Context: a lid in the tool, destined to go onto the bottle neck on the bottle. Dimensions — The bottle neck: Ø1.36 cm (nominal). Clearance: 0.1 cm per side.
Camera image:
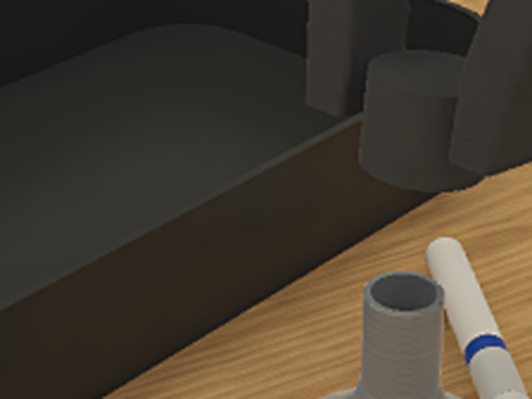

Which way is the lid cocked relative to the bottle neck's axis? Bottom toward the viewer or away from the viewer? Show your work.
If it were straight, the lid would be seen about 62° from end-on
It's seen about 67° from end-on
Its tail end leans 67 - 62 = 5° away from the viewer, so its bottom points toward the viewer
Final answer: toward
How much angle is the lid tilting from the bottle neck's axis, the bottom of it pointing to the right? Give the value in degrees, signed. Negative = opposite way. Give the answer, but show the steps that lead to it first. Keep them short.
Bottom at (422, 166)
10 mm back along its center line: (429, 106)
If it were straight, that would be at (424, 108)
The difference has a component of 4.4 px to the right
At about 6.5 px/mm, that's 4.4 / 6.5 = 0.7 mm
Its tail end leans asin(0.7 / 10) = 4° that way, so its bottom points to the left
Final answer: -4
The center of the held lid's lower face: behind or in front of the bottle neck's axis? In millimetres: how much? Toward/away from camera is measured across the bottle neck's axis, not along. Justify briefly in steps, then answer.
Bottom at (422, 166), bottle neck at (404, 292)
Gap along the axis ≈ 25.4 mm
Pushed straight on, it lands at (415, 303)
Its miss has a component of 10.3 px toward the viewer
Scale that way ≈ 3.35 px/mm
Offset = 10.3 / 3.35 = 3.1 mm
Final answer: in front, 3.1 mm
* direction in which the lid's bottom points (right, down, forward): [-0.09, 0.93, 0.34]
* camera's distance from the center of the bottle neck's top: 28.3 cm
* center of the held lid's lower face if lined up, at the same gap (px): (409, 156)
